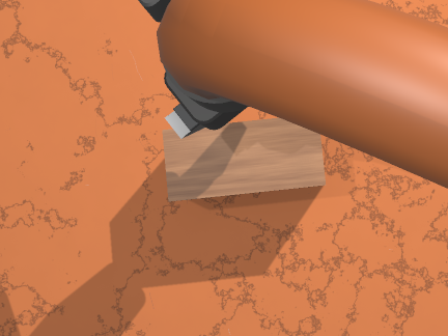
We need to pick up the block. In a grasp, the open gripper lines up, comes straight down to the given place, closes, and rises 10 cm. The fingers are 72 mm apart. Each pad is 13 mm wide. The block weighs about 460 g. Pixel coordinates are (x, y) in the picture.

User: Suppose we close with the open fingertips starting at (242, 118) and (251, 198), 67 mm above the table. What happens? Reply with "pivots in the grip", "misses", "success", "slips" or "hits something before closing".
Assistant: success
